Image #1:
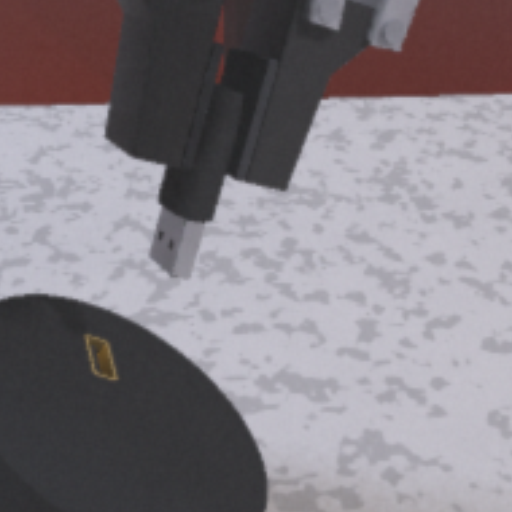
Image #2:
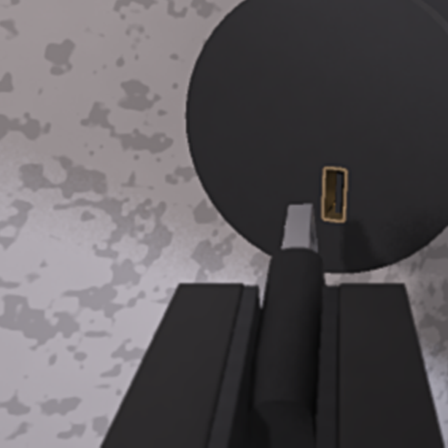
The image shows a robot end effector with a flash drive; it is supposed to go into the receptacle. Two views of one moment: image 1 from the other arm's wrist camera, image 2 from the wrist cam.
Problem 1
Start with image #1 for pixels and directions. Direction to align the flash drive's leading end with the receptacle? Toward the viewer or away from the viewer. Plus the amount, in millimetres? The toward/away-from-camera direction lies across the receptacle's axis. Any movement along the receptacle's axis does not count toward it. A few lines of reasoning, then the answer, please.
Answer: Image #1: tip at [168, 268], receptacle at [100, 357]
Image #2: tip at [303, 230], receptacle at [334, 194]
Let g be the gap along the axis, d the offset away from image #1's camera, and s the offset to the right in image #1
s ≈ 0.9 mm
In image #1 it looks 22.5 mm out along the axis: 0.86 g + 0.51 d = 22.5
In image #2 it looks 8.6 mm out along the axis: 0.4 g + 0.92 d + 0.01 s = 8.6
Solving: g = 27.8 mm, d = -2.7 mm
So: Away, 2.7 mm
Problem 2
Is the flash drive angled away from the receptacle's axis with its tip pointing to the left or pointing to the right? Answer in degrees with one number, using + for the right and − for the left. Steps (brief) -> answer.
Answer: Tip at [168, 268]
30 mm back along its center line: [208, 123]
If it were straight, that would be at [252, 149]
The difference has a component of 51.2 px to the left
At about 5.25 px/mm, that's 51.2 / 5.25 = 9.8 mm
Its tail end leans asin(9.8 / 30) = 19° that way, so its tip points to the right
So: +19
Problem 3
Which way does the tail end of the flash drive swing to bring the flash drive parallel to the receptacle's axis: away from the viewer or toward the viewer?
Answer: Toward
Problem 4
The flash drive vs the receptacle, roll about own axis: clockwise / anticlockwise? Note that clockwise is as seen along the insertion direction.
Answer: Anticlockwise
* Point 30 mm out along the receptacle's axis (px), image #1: [173, 253]
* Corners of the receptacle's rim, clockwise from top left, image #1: [87, 336], [105, 342], [114, 378], [95, 372]
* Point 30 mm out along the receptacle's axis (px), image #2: [296, 249]
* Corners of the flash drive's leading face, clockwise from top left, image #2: [288, 204], [312, 203], [318, 254], [295, 255]
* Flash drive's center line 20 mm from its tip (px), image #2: [294, 317]
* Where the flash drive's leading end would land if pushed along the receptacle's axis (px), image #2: [337, 182]
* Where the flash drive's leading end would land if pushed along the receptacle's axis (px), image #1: [100, 365]
